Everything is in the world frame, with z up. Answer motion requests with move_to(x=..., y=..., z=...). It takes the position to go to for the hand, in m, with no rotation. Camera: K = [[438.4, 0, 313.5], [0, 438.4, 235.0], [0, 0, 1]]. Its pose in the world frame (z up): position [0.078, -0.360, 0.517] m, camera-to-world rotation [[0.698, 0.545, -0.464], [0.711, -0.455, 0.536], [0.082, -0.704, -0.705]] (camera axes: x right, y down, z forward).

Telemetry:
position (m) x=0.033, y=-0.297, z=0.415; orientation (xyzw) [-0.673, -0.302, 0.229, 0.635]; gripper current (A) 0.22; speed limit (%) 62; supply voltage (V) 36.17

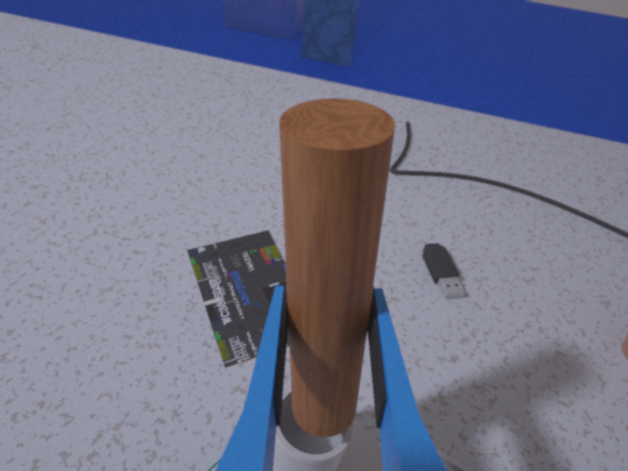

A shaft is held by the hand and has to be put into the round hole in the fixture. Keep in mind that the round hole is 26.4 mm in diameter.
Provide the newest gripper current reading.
0.22 A
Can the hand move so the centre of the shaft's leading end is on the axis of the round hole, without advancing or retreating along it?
move_to(x=0.031, y=-0.298, z=0.415)
